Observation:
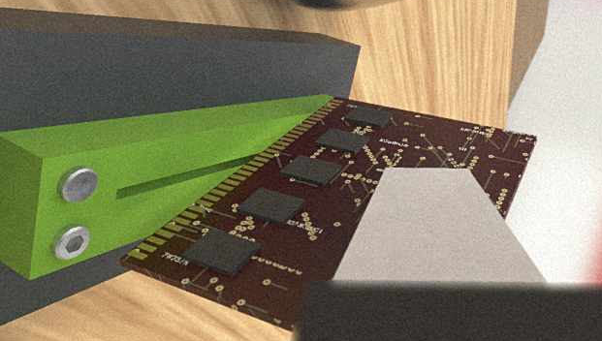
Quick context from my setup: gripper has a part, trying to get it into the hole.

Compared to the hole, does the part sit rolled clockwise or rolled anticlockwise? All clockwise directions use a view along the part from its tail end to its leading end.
Anticlockwise
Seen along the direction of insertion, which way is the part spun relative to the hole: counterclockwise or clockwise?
It's spun counterclockwise.
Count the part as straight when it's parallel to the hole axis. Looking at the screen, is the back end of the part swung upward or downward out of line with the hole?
upward
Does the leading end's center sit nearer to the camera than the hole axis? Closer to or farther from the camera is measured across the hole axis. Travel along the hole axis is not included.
Yes
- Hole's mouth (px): (253,158)
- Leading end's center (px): (254,159)
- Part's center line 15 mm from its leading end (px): (310,174)
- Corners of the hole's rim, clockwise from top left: (122,188), (332,134), (330,140), (120,198)
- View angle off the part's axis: 55°
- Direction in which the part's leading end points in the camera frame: [-0.92, -0.18, 0.34]
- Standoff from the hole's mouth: 4 mm
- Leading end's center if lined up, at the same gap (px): (268,164)
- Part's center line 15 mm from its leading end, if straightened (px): (308,182)
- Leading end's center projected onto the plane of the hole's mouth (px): (240,153)
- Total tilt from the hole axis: 8°
